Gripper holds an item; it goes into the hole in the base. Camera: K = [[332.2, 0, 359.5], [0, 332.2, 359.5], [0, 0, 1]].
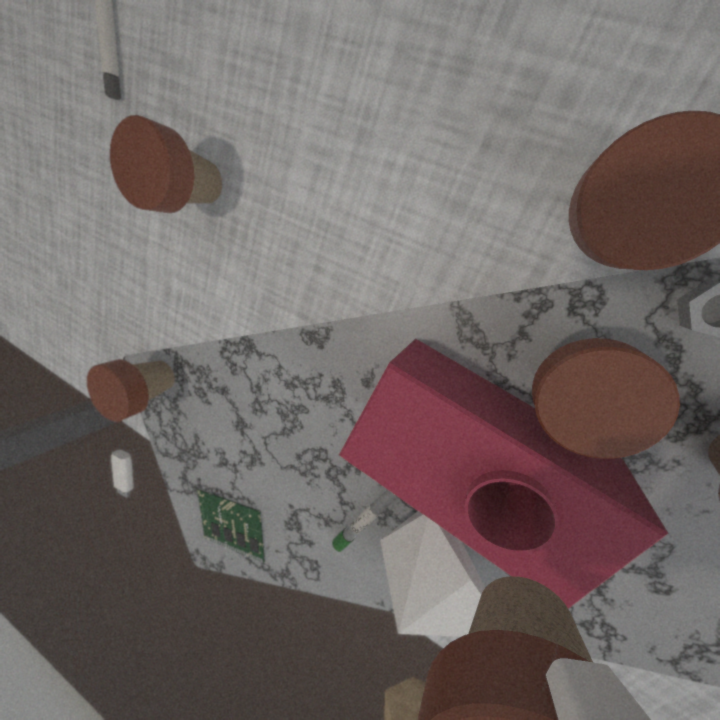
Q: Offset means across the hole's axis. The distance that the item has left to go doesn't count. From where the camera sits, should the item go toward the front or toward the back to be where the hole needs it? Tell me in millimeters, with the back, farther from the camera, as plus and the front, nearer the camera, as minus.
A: +1.0 mm
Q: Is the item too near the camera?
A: Yes
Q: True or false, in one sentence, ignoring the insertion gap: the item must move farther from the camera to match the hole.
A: True, it must move farther from the camera.
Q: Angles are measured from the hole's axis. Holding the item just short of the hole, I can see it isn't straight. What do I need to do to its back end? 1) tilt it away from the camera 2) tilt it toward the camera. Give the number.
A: 1
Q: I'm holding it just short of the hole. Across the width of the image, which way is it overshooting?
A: To the right.
